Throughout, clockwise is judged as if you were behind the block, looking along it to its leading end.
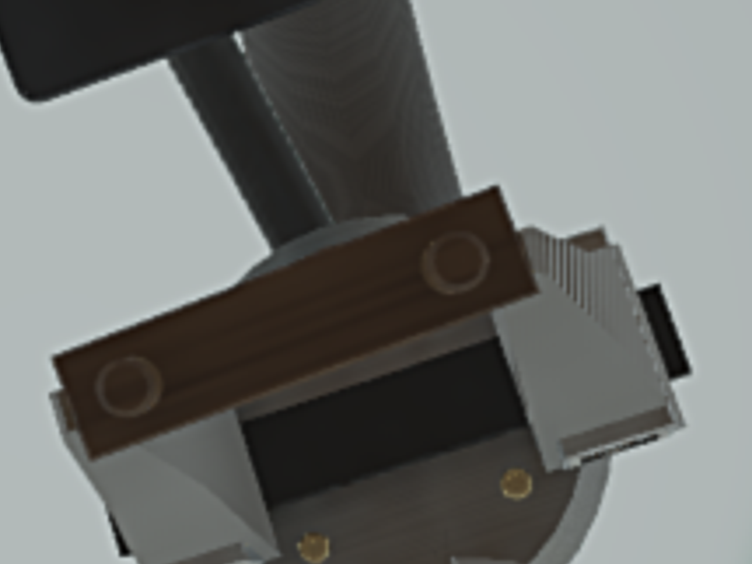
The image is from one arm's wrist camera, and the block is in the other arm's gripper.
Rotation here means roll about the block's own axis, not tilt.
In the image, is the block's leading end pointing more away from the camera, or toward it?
Toward

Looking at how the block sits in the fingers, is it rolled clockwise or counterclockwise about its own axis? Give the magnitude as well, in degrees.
Clockwise, 2°
